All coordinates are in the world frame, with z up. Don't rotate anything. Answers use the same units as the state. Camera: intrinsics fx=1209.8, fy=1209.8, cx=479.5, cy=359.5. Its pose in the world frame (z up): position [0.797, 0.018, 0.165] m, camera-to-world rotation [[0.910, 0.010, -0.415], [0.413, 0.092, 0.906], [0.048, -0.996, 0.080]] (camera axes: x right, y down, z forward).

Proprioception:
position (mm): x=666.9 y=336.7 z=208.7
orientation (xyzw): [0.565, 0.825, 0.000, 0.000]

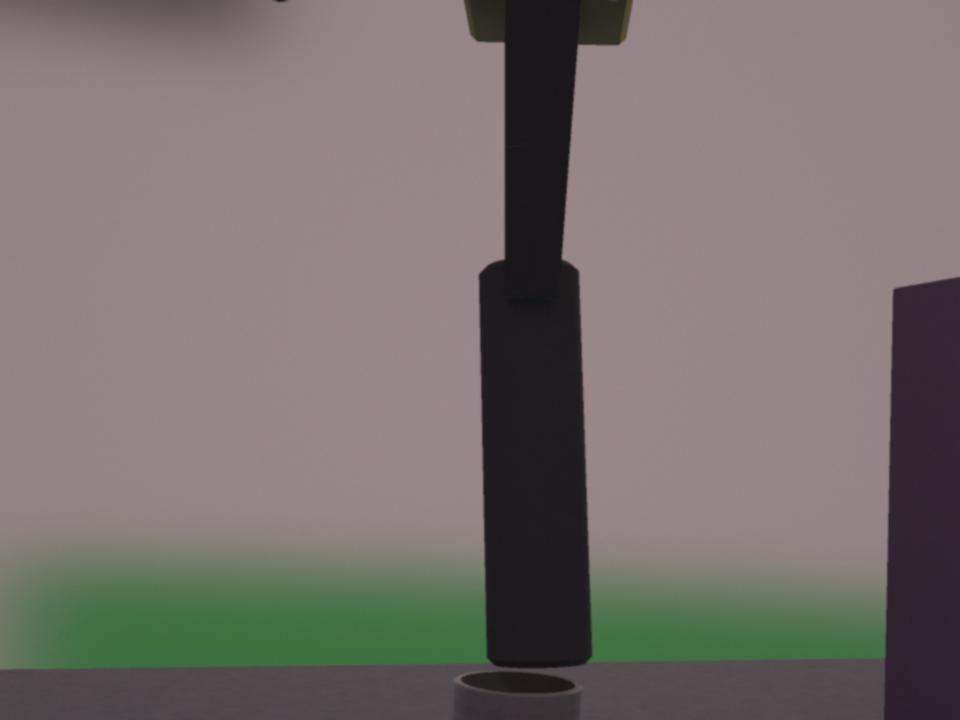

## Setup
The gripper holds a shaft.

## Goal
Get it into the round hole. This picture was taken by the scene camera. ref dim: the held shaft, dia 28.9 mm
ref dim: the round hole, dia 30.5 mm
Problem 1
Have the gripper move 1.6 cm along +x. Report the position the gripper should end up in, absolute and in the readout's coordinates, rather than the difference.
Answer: x=682.9 y=336.7 z=208.7
